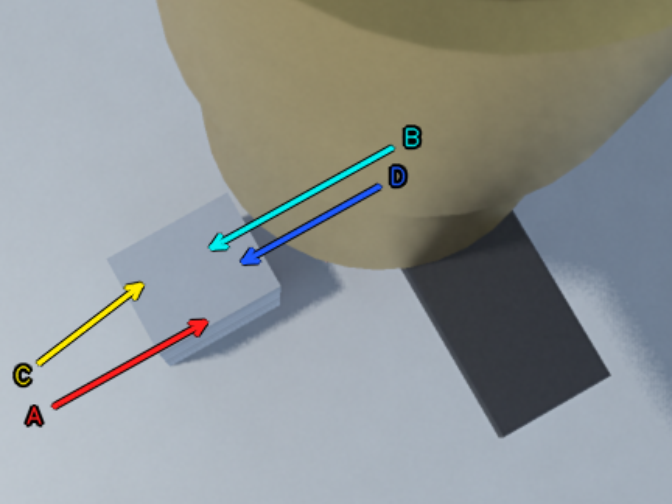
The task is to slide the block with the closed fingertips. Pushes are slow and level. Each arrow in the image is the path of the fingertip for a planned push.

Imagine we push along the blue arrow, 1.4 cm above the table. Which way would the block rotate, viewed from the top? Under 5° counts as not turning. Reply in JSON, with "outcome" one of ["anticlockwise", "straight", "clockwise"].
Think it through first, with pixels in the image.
The push goes from [378, 186] to [243, 261].
In the image, it goes mostly left.
The center of mass is at [197, 283].
The push's line passes through the center of mass.
Pushing left, through the center of mass, slides it with almost no turn.
Answer: {"outcome": "straight"}
